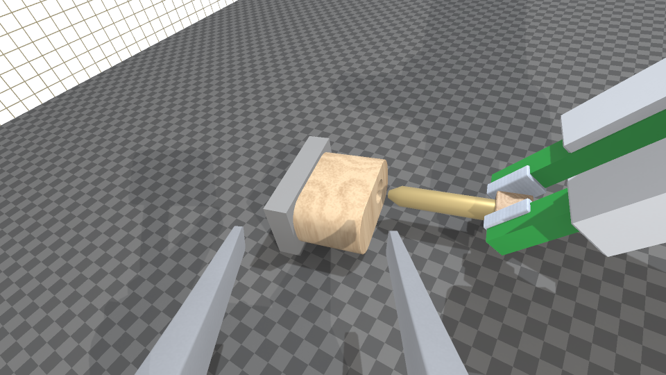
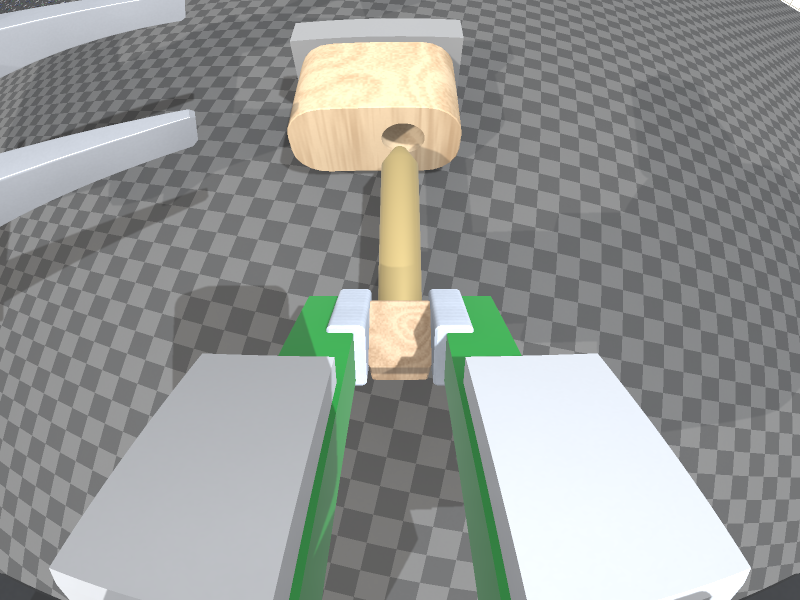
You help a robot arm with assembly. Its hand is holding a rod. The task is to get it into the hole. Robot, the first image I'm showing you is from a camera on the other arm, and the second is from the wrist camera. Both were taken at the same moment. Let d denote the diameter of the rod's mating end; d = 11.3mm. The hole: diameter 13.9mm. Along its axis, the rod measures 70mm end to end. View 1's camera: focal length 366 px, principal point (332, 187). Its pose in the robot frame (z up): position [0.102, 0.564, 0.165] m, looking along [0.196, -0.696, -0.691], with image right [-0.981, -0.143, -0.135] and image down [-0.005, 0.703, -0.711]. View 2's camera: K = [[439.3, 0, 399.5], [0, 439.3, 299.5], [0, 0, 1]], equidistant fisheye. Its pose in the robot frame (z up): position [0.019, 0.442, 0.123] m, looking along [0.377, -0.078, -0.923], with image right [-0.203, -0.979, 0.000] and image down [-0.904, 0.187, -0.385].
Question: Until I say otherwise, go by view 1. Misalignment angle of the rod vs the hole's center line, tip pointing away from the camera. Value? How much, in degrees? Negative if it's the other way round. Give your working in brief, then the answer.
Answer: If it were straight, the rod would be seen about 79° from end-on
It's seen about 79° from end-on
Its back end leans 79 - 79 = 0°
Answer: 0
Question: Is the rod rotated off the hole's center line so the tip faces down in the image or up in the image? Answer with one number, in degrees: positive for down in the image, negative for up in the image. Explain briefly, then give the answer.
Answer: Tip at (388, 194)
50 mm back along its center line: (486, 209)
If it were straight, that would be at (486, 209)
The difference has a component of 0.0 px down in the image
At about 1.99 px/mm, that's 0.0 / 1.99 = 0.0 mm
Its back end leans asin(0.0 / 50) = 0° that way
Answer: 0
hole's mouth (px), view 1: (379, 191)
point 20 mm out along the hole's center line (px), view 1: (415, 197)
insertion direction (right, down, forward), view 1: [-0.93, -0.15, 0.33]
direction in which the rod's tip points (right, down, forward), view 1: [-0.93, -0.15, 0.33]
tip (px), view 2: (399, 150)
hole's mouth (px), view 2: (403, 138)
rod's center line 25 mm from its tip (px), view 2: (399, 216)
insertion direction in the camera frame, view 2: [0.00, -0.92, 0.39]
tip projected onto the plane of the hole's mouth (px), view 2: (399, 138)
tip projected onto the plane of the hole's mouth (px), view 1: (379, 192)
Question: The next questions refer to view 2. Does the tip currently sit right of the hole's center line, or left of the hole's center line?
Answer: left
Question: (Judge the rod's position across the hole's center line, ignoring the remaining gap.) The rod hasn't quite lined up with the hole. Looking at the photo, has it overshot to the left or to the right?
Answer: It has overshot to the left.
